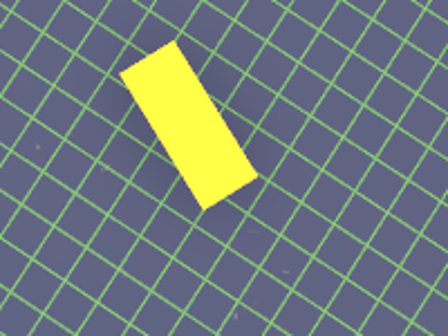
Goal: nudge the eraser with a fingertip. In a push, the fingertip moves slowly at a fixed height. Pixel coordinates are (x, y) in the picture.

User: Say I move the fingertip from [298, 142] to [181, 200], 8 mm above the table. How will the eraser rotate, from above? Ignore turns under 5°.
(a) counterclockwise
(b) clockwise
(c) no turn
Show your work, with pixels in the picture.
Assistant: In the picture, it goes mostly left.
The center of mass is at [187, 124].
The push's line passes below the center of mass.
Pushing left, below the center of mass, turns it clockwise.
Answer: b
